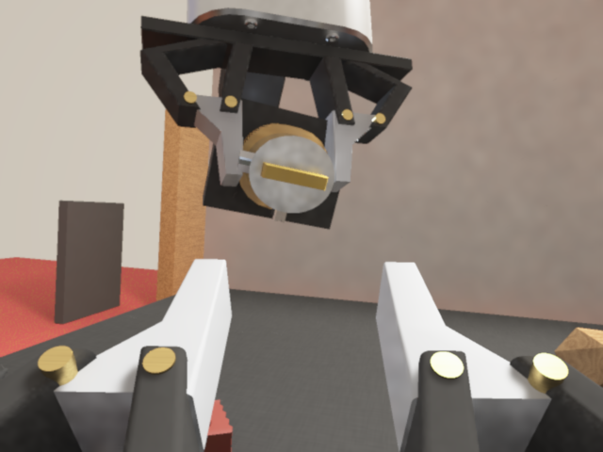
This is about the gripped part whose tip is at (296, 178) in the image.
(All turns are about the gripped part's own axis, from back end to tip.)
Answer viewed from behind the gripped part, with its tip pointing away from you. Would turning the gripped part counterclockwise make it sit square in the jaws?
no

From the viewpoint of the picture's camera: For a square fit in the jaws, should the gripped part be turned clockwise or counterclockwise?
counterclockwise

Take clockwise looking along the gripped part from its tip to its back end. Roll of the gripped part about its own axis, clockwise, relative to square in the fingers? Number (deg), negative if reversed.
+8
